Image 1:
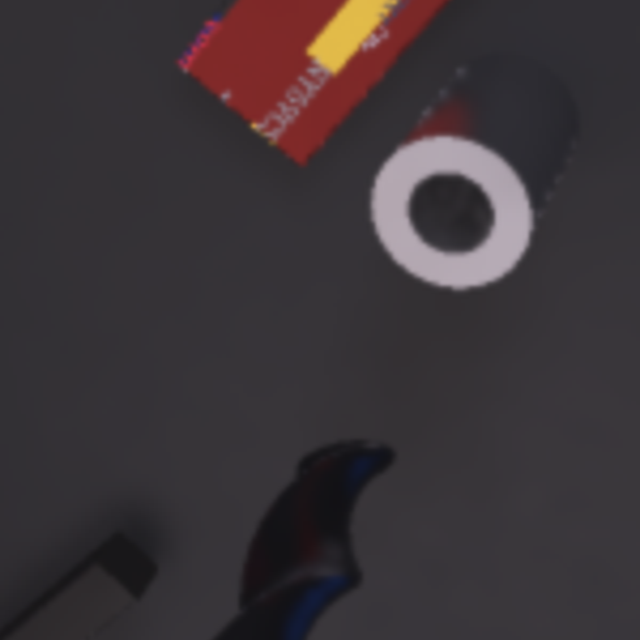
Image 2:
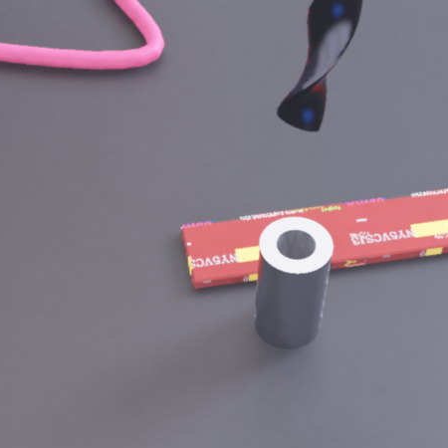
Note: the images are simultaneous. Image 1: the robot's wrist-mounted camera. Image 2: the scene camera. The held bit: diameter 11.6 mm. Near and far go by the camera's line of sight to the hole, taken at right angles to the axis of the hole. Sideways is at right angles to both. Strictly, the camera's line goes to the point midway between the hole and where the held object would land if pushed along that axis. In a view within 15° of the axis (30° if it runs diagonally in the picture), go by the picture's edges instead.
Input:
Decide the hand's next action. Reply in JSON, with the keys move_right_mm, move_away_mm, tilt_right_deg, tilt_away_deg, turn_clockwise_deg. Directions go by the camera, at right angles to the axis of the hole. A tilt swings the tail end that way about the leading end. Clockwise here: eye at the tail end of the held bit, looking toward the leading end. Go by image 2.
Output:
{"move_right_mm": 3.2, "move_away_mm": 7.0, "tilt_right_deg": -10, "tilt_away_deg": -2, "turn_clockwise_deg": 0}
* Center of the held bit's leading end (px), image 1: (345, 463)
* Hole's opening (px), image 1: (450, 213)
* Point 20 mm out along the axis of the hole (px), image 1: (413, 274)
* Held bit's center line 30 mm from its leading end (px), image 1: (294, 593)
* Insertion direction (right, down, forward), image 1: [0.35, -0.60, 0.72]
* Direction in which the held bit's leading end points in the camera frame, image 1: [0.22, -0.51, 0.83]
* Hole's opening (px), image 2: (296, 244)
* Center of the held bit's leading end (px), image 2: (297, 121)
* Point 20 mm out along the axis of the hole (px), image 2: (301, 197)
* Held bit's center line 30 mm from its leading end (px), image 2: (332, 18)
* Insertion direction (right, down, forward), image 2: [-0.01, 0.55, 0.84]
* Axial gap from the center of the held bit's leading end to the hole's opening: 54 mm
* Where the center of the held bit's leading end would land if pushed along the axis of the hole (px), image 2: (283, 261)
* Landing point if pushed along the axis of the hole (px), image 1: (458, 266)

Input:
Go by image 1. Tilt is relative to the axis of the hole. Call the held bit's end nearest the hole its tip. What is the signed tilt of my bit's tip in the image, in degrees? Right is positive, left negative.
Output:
-3°

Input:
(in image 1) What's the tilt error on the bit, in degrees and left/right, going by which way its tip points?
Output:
3° left
